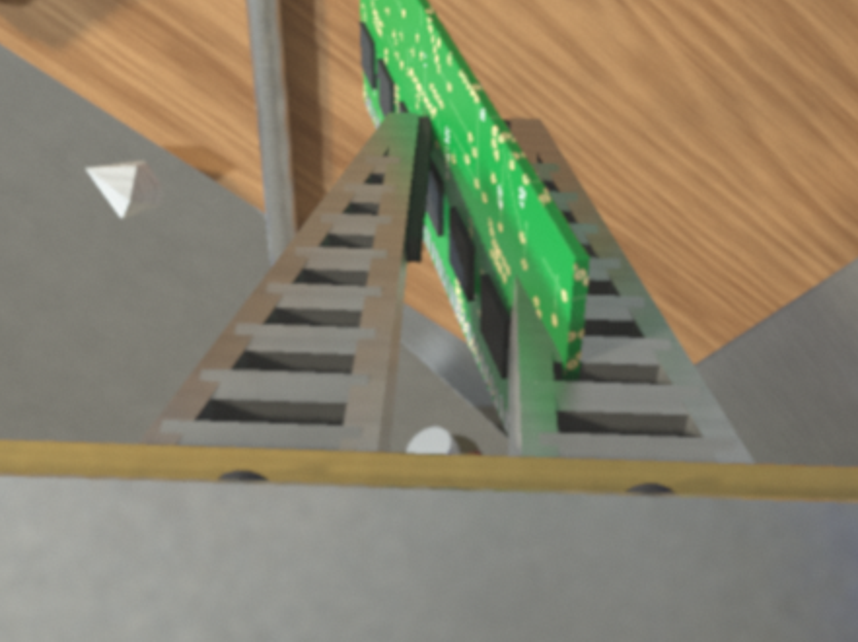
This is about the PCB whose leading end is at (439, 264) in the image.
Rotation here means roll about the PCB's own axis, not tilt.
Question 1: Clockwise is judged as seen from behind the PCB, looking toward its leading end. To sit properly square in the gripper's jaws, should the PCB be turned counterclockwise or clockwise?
clockwise

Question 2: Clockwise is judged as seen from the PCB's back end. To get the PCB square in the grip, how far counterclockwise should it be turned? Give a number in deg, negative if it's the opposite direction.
-19
